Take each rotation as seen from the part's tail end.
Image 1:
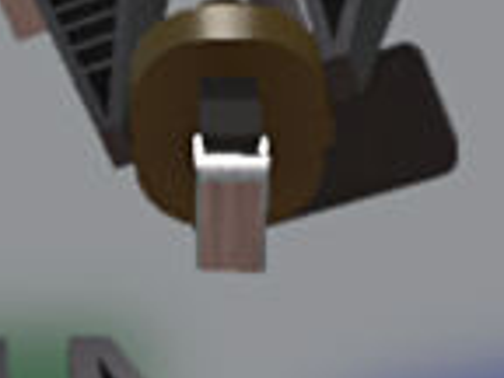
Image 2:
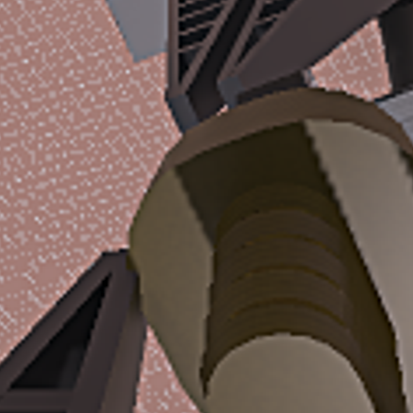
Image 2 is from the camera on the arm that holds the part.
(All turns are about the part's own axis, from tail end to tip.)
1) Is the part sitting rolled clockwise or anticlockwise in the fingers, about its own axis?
Anticlockwise
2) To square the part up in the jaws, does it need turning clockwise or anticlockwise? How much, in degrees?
20° clockwise
